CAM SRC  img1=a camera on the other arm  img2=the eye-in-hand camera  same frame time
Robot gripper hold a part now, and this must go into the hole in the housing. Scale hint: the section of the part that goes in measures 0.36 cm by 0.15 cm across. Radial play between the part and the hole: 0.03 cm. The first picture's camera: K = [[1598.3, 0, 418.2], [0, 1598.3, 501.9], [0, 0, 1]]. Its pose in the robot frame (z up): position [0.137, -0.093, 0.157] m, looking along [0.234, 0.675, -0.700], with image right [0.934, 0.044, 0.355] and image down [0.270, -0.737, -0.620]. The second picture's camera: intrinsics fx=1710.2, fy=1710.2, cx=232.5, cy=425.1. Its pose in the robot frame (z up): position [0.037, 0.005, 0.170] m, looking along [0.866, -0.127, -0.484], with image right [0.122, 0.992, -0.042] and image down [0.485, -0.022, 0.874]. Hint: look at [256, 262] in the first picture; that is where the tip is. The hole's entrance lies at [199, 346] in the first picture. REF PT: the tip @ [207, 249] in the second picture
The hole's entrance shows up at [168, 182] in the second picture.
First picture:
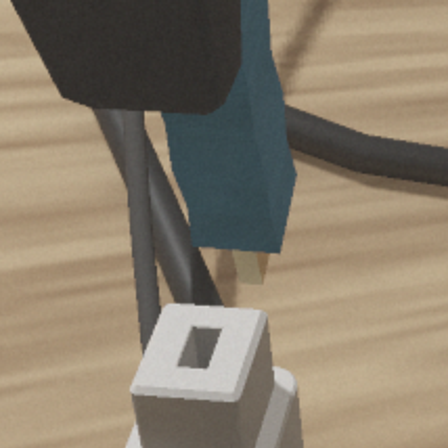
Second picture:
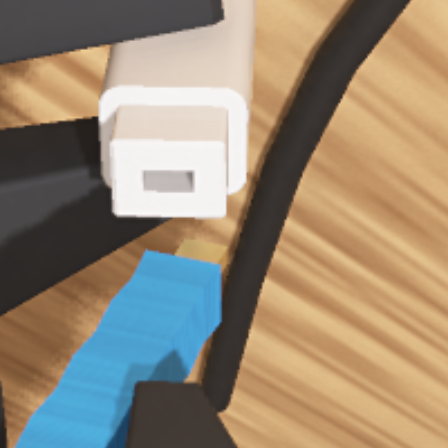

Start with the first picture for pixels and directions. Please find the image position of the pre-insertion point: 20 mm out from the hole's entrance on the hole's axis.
[156, 64]

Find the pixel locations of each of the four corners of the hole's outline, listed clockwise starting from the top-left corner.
[192, 325], [222, 327], [207, 368], [176, 365]

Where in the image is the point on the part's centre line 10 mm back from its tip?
[234, 158]

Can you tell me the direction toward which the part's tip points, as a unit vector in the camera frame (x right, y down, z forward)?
[0.04, 0.47, 0.88]

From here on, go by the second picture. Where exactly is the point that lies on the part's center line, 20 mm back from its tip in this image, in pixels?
[110, 400]

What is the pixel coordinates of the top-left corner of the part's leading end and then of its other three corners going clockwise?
[185, 237], [228, 246], [228, 261], [186, 253]

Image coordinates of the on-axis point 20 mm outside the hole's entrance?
[149, 327]

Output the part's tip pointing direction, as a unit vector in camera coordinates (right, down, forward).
[0.33, -0.61, 0.72]

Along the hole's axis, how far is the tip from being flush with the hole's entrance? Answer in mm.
4.5 mm

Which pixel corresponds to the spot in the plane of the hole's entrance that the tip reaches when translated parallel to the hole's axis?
[209, 219]

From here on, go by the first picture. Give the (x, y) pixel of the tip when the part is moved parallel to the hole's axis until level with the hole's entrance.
[263, 318]

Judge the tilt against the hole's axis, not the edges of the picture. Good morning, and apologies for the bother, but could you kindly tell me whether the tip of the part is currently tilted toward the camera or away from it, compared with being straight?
Away

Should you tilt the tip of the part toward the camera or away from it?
toward

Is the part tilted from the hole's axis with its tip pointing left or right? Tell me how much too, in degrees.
right, 4°

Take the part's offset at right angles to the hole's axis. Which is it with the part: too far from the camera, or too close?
Too far from the camera, 2.1 mm.

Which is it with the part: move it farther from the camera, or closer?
Move it closer to the camera, 2.1 mm.
